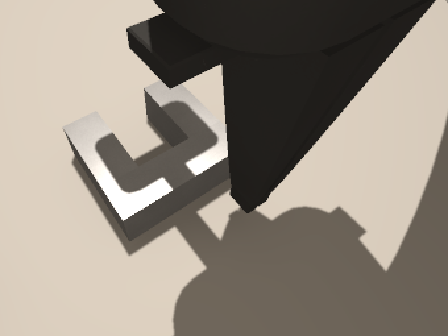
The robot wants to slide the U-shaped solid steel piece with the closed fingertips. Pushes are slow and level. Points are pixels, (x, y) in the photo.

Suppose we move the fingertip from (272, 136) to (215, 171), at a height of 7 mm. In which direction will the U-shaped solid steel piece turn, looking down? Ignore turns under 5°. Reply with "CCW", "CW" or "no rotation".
CW
